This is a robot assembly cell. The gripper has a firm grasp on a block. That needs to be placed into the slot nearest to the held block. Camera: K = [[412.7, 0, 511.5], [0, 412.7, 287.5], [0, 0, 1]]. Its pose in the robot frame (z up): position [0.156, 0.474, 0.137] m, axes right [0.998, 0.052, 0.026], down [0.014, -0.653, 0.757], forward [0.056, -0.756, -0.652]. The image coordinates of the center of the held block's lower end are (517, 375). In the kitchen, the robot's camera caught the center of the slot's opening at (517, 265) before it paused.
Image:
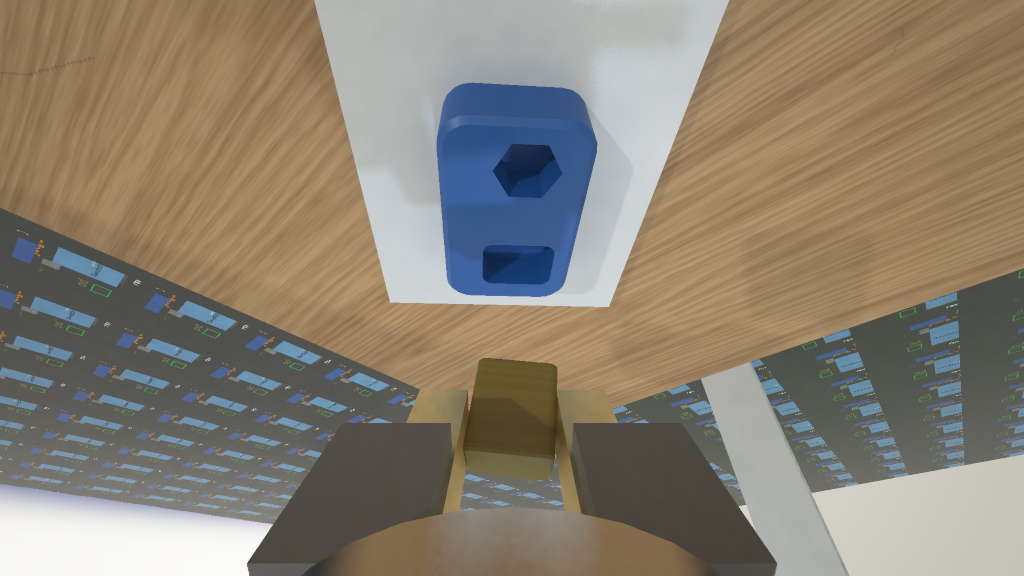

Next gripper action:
Tilt the block's rear end 7 degrees to the right and 2 degrees further from the camera, pivoting on its leading end. Twist it 4 degrees clockwise, as seen from its rear end. Move the block 1 mm to the right and 2 mm further from the camera. Then guide it straight in.
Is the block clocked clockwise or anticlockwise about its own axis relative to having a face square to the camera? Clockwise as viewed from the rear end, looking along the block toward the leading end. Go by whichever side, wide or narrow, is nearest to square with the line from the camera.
anticlockwise
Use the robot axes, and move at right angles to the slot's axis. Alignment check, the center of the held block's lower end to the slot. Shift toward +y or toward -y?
-y
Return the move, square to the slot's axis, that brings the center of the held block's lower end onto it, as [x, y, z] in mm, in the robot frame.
[1.7, -1.7, 0.0]
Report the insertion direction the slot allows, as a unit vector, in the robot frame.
[0.00, 0.00, -1.00]
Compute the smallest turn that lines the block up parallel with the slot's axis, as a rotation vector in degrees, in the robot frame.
[1, 7, 0]
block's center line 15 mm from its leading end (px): (512, 423)
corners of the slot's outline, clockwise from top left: (483, 244), (556, 246), (548, 284), (482, 283)
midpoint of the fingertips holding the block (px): (512, 414)
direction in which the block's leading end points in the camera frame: [0.10, -0.73, 0.67]
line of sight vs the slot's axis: 46 degrees
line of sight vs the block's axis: 59 degrees
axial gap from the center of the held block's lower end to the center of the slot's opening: 47 mm
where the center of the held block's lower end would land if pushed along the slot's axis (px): (513, 262)
